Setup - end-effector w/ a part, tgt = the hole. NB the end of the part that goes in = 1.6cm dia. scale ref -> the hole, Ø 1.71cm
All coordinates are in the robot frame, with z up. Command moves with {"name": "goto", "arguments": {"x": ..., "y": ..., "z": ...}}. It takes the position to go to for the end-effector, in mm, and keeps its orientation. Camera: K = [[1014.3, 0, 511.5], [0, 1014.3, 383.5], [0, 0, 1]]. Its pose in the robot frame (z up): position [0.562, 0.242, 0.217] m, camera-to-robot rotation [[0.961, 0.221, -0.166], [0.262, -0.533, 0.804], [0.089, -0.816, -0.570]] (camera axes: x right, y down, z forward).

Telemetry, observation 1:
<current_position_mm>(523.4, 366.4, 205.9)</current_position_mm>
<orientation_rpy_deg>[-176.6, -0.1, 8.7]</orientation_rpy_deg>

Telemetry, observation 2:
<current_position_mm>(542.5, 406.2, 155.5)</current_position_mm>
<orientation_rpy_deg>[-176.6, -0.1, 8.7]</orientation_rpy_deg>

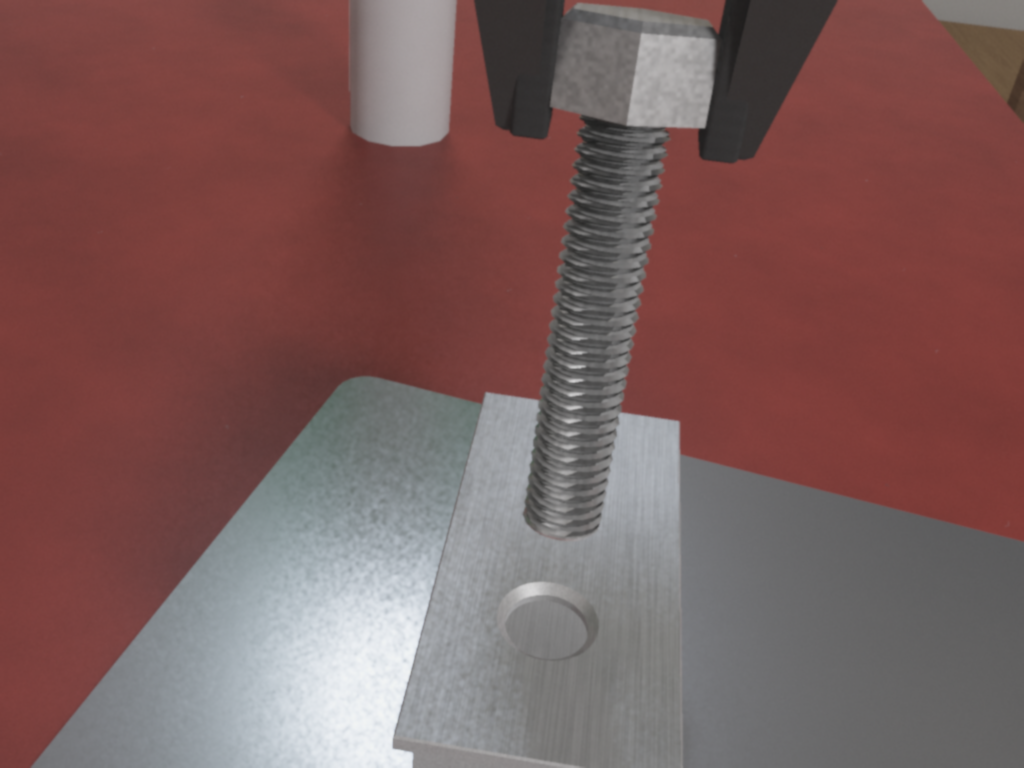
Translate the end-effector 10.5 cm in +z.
{"name": "goto", "arguments": {"x": 542.5, "y": 406.2, "z": 260.5}}
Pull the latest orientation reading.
[-176.6, -0.1, 8.7]
